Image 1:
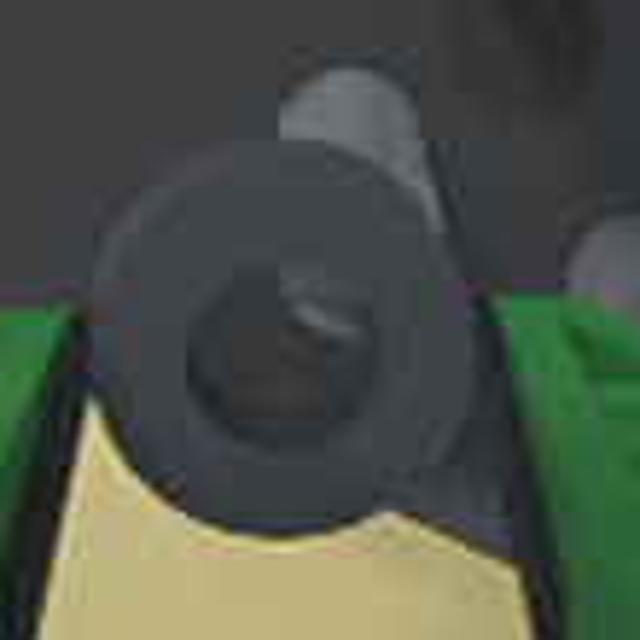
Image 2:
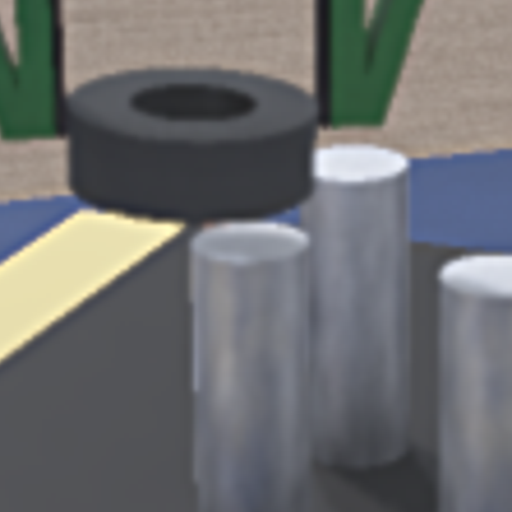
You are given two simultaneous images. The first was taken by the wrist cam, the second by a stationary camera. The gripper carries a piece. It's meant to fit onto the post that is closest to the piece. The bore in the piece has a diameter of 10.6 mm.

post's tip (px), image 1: (360, 257)
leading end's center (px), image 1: (277, 315)
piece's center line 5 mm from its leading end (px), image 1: (281, 343)
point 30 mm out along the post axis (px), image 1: (379, 445)
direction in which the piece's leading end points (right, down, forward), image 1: [-0.03, -0.19, 0.98]
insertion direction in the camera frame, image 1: [0.01, -0.19, 0.98]
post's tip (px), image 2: (249, 242)
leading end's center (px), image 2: (191, 185)
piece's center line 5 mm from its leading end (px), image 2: (192, 128)
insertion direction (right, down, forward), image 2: [-0.03, 0.95, 0.32]
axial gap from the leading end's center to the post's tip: 5.7 mm
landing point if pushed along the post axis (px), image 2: (193, 250)
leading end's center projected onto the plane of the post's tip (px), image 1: (278, 284)
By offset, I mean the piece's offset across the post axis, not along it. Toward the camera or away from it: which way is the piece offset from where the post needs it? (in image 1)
Away
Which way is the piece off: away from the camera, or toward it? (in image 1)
away
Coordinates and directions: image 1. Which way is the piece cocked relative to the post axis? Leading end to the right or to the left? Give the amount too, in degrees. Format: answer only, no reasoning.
2.6° left
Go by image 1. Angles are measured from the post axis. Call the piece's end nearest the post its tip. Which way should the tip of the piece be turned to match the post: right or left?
Right
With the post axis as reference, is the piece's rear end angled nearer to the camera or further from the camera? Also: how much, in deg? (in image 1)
0.0°
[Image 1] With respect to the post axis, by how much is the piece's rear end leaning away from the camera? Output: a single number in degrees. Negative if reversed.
0.0
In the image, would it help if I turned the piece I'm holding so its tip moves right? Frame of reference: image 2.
Yes
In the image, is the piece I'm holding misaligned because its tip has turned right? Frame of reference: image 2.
No
